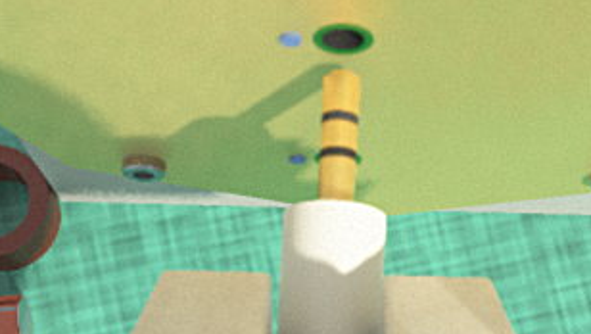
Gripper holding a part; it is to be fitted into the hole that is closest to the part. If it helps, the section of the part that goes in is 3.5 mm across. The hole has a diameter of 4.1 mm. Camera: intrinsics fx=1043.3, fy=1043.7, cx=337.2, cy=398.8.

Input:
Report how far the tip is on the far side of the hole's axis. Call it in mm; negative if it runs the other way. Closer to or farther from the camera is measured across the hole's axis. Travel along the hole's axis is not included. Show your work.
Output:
Tip at (342, 74), hole at (343, 39)
Gap along the axis ≈ 1.3 mm
Pushed straight in, it lands at (342, 62)
Its miss has a component of 23.1 px farther from the camera
Scale that way ≈ 5.22 px/mm
Offset = 23.1 / 5.22 = 4.4 mm
Answer: 4.4
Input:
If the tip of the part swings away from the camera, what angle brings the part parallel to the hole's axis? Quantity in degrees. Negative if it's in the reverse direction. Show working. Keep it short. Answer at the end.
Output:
Tip at (342, 74)
20 mm back along its center line: (331, 278)
If it were straight, that would be at (338, 275)
The difference has a component of 3.2 px farther from the camera
At about 2.98 px/mm, that's 3.2 / 2.98 = 1.1 mm
Its tail end leans asin(1.1 / 20) = 3° that way, so its tip points closer to the camera
Answer: 3
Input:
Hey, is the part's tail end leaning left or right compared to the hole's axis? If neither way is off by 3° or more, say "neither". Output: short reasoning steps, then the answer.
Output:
Tip at (342, 74)
20 mm back along its center line: (331, 278)
If it were straight, that would be at (338, 275)
The difference has a component of 6.5 px left
At about 10.66 px/mm, that's 6.5 / 10.66 = 0.6 mm
Its tail end leans asin(0.6 / 20) = 2° that way, so its tip points right
Answer: neither
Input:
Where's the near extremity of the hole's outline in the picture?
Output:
(343, 27)
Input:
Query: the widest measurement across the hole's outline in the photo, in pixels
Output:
44
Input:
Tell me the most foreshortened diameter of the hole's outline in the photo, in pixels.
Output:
22
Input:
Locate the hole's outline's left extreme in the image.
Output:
(321, 38)
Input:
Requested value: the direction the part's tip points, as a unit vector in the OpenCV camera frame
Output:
[0.05, -0.99, 0.11]
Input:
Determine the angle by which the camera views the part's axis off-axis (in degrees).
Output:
66
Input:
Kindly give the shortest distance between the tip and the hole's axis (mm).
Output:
4.4
